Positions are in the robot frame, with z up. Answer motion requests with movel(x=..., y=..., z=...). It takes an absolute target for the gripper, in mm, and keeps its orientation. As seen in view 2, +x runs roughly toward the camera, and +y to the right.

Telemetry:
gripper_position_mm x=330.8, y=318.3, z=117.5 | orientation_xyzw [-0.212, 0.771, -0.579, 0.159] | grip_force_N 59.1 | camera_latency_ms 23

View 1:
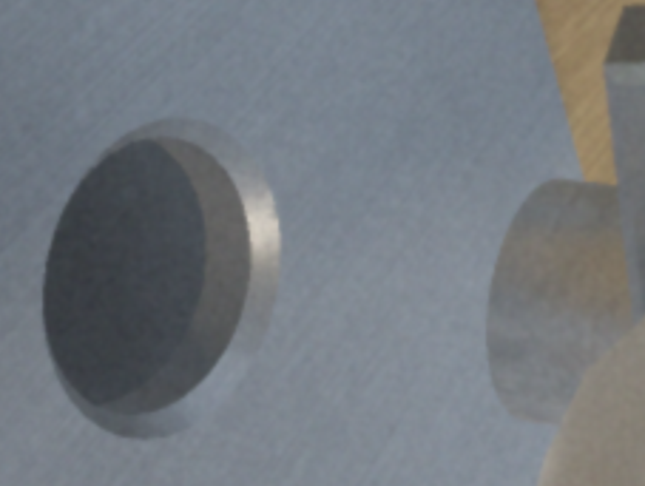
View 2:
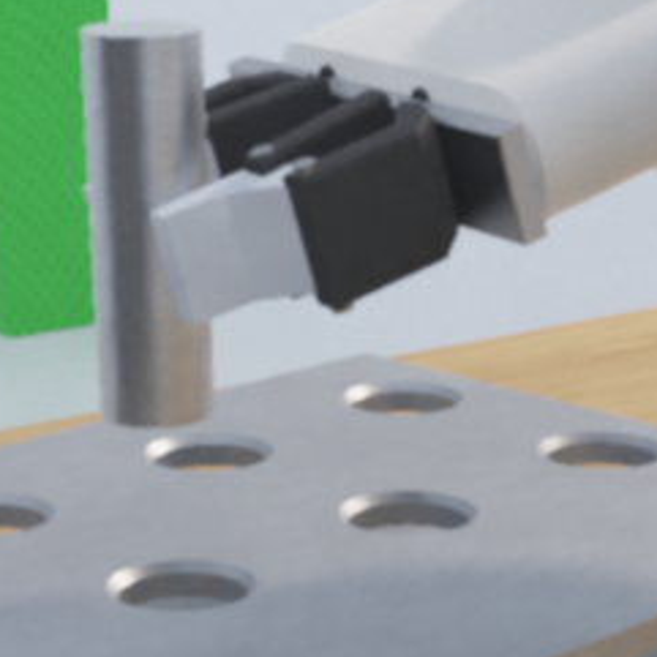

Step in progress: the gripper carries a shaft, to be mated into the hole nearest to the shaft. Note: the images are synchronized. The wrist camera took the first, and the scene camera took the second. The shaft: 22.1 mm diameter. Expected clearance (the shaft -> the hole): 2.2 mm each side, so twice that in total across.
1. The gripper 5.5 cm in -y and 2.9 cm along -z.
movel(x=330.8, y=263.3, z=88.5)
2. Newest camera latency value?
23 ms
